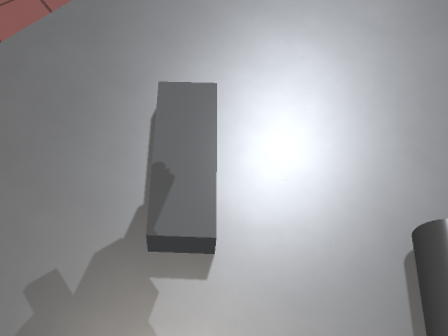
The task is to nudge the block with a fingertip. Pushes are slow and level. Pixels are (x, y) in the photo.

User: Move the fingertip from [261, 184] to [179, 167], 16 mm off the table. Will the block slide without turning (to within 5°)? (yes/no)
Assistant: no
